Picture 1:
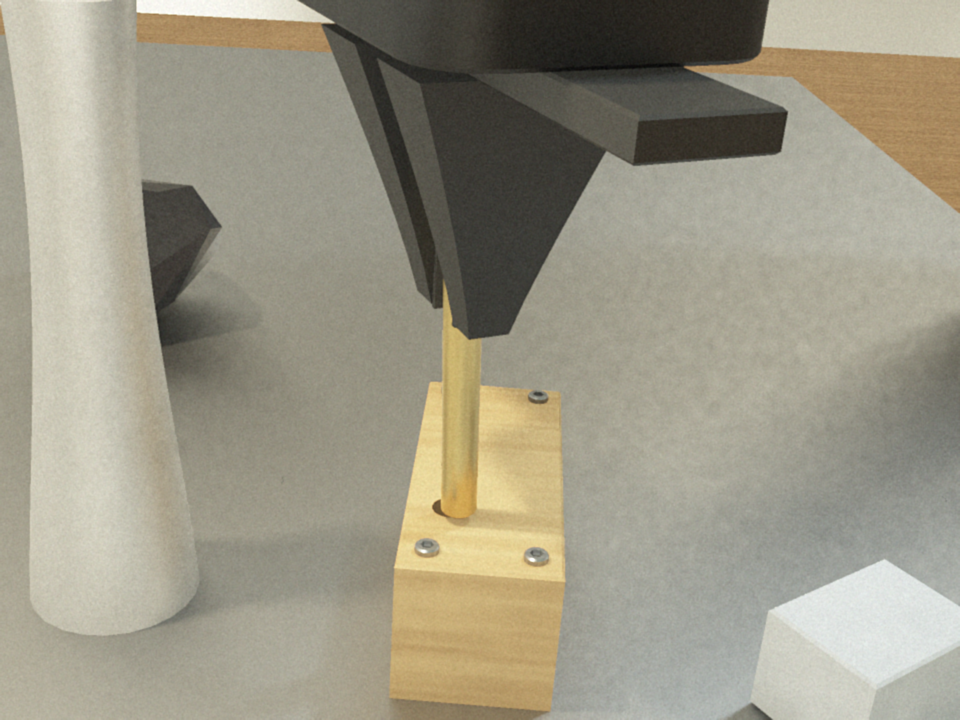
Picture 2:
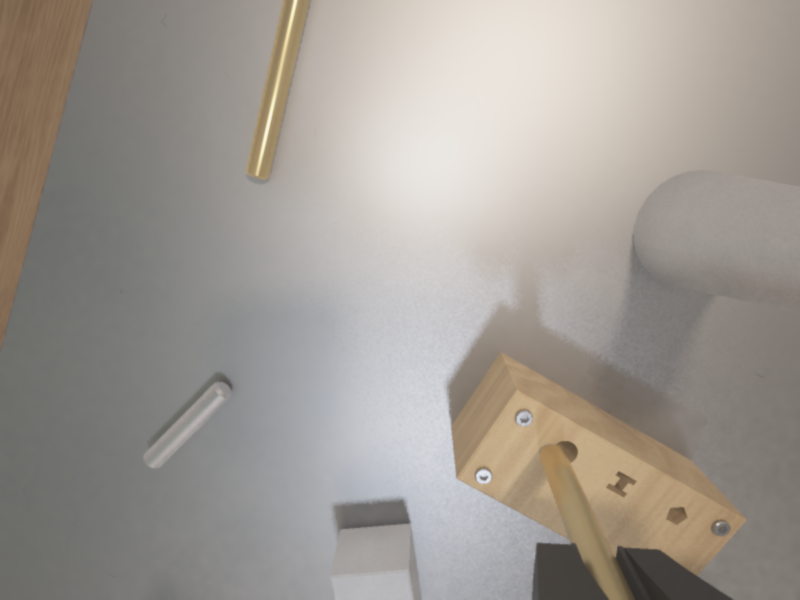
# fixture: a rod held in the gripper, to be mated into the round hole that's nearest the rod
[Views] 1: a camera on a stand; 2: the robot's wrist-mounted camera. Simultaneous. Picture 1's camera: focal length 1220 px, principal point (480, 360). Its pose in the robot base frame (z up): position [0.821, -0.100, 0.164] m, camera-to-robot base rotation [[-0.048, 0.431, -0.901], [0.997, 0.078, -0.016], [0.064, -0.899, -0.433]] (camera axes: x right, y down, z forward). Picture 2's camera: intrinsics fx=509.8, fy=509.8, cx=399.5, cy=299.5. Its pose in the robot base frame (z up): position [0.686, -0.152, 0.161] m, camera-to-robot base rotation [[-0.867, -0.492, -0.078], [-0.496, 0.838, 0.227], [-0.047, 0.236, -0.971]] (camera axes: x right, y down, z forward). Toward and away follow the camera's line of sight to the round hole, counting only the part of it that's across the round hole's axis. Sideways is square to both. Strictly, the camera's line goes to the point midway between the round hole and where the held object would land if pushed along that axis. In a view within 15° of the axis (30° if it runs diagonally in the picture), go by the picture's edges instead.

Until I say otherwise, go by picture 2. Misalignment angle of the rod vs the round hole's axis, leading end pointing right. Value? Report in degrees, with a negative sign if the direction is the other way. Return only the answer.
+1
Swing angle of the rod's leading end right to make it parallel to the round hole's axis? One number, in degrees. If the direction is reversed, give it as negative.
-1
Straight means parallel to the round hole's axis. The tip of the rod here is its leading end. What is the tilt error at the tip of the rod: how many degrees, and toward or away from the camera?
5° away from the camera
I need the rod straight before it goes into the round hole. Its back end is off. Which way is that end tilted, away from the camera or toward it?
Toward the camera.
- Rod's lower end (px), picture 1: (458, 509)
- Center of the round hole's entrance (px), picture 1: (450, 507)
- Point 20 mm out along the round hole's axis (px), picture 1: (455, 419)
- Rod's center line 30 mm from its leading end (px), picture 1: (461, 380)
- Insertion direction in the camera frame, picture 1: [-0.06, 0.90, 0.43]
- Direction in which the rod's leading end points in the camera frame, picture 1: [-0.02, 0.86, 0.51]
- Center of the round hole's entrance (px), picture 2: (564, 452)
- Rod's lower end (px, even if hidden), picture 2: (552, 455)
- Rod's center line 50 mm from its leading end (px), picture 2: (606, 585)
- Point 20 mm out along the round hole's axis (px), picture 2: (586, 496)
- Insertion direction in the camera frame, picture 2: [0.05, -0.24, 0.97]
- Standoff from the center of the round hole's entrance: 1.7 mm
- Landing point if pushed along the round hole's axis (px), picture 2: (551, 452)
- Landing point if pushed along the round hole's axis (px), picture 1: (458, 516)
